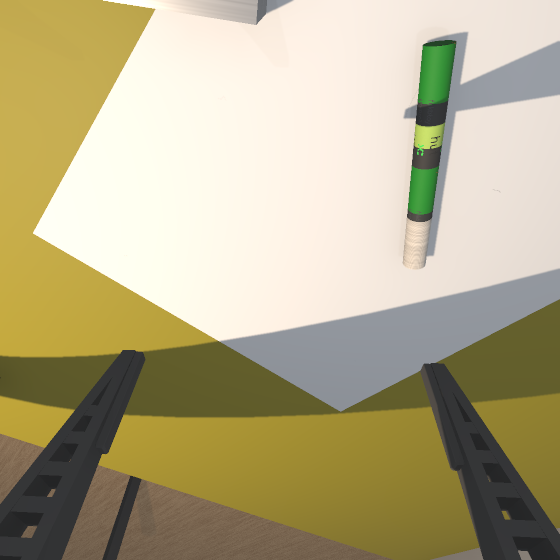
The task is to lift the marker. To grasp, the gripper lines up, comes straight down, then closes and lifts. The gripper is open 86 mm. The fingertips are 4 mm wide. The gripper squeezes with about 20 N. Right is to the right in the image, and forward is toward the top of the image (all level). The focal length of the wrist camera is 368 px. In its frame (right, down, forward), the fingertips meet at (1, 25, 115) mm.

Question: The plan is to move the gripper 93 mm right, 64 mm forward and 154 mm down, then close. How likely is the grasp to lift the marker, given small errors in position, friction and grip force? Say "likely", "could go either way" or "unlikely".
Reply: likely

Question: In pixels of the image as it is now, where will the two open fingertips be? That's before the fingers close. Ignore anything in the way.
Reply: (389, 45) and (556, 50)

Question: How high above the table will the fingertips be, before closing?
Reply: 6 mm

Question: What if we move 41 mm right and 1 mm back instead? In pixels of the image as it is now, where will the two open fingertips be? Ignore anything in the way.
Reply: (275, 360) and (554, 372)

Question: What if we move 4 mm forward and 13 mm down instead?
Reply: (154, 316) and (413, 326)
